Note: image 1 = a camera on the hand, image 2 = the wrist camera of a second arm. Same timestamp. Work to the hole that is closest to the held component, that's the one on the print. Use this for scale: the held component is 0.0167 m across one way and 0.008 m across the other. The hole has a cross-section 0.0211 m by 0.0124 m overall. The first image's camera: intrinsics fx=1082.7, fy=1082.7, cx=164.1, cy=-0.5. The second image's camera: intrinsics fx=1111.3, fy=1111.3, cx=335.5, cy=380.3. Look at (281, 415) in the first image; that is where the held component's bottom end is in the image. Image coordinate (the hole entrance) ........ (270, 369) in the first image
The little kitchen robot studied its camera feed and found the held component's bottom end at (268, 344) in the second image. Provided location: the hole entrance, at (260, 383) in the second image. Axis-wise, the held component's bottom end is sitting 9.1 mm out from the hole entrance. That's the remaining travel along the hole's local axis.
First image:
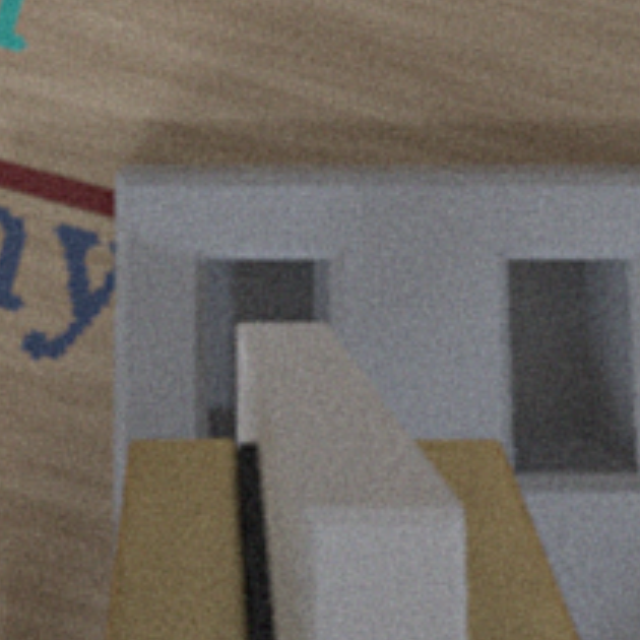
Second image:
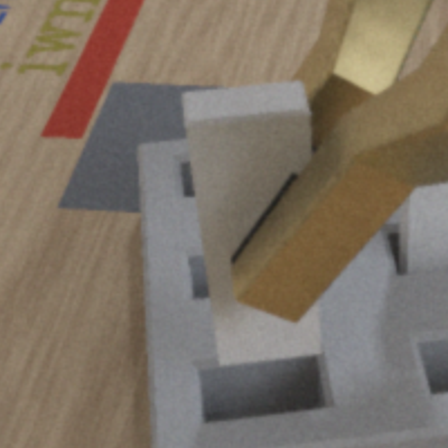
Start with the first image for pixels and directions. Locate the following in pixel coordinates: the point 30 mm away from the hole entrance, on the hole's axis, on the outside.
(311, 468)
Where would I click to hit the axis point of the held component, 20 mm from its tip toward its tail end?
(310, 492)
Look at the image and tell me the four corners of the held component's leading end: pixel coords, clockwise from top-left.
(243, 328), (317, 328), (320, 503), (244, 503)
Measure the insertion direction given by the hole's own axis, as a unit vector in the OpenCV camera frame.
[0.00, 0.10, 0.99]
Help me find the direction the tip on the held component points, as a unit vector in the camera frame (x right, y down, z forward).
[0.00, 0.10, 0.99]
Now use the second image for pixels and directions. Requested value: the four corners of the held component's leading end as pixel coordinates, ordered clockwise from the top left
(220, 336), (311, 325), (317, 353), (223, 365)
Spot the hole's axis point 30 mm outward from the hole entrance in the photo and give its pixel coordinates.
(246, 251)
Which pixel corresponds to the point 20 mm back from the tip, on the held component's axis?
(259, 253)
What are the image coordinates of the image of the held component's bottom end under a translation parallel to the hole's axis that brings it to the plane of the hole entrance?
(271, 381)
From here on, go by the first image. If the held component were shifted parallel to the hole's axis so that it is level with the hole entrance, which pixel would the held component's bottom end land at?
(271, 389)
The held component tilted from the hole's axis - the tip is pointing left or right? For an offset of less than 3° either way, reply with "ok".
ok
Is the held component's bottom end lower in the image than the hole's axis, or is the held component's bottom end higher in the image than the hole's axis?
lower
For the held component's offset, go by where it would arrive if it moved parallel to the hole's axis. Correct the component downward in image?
No
